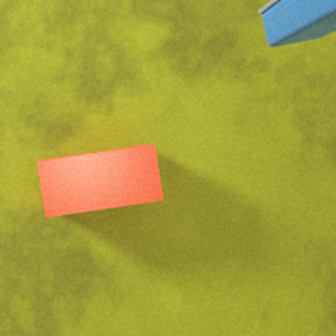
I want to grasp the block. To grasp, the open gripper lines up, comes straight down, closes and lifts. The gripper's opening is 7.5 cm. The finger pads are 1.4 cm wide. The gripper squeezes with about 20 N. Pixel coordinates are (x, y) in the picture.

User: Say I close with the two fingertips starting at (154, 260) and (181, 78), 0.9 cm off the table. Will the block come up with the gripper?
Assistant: No.
